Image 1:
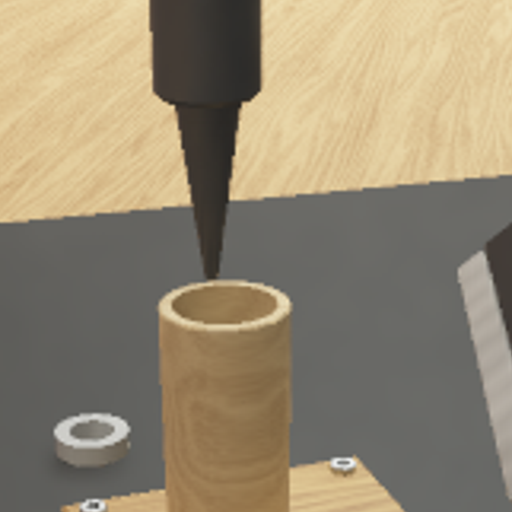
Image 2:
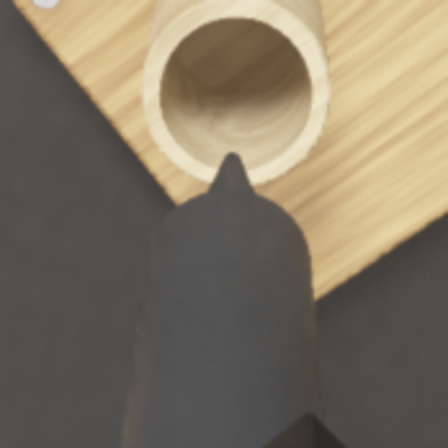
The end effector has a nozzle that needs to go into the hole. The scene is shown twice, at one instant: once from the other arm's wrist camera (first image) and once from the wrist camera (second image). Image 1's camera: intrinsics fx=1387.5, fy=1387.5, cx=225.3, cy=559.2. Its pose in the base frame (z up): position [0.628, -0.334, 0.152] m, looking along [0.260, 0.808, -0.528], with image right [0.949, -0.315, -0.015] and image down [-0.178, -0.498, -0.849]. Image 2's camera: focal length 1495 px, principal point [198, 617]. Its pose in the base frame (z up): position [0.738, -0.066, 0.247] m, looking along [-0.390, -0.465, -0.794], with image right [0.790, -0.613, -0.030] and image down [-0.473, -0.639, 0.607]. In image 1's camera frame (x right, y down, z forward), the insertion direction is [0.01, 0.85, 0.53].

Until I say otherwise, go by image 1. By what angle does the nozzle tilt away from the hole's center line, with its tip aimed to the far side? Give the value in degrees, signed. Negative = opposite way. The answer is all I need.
0
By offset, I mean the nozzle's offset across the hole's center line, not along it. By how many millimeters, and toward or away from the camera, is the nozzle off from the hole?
5.2 mm toward the camera.
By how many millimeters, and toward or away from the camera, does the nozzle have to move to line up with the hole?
5.2 mm away from the camera.
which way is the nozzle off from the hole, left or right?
left
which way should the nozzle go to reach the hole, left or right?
right
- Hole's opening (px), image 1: [224, 304]
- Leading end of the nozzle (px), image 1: [211, 278]
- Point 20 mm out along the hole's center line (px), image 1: [222, 192]
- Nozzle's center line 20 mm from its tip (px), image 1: [209, 161]
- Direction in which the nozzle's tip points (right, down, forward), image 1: [0.01, 0.85, 0.53]
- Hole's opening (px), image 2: [235, 96]
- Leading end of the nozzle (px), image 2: [232, 160]
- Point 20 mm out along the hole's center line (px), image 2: [234, 154]
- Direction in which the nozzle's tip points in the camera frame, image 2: [0.03, -0.61, 0.79]
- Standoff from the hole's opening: 6.7 mm
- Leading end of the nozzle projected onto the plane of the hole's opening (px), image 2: [232, 141]
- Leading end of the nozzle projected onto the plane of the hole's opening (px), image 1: [212, 315]
